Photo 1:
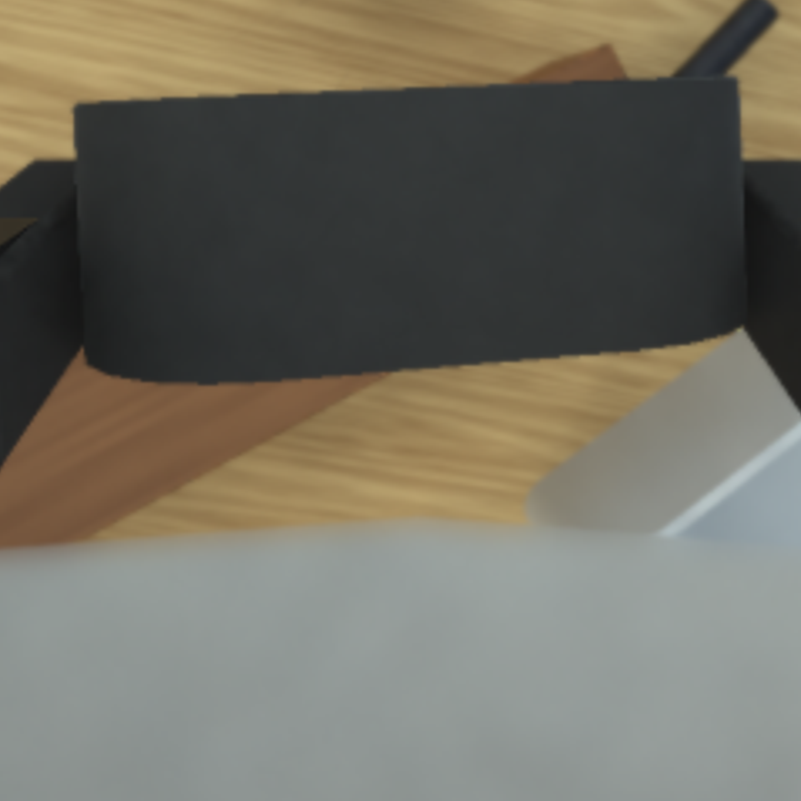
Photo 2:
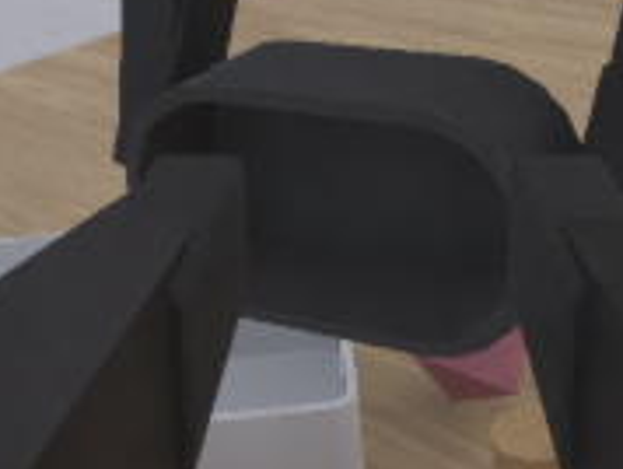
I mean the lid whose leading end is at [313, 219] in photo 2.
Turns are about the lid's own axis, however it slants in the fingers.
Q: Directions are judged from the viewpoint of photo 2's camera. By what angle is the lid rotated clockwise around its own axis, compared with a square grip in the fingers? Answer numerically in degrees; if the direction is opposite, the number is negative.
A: -10
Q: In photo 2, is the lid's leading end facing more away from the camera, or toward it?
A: Toward
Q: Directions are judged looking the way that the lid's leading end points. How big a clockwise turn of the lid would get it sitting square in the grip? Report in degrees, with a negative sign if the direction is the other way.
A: -10
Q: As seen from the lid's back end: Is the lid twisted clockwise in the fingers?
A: Yes
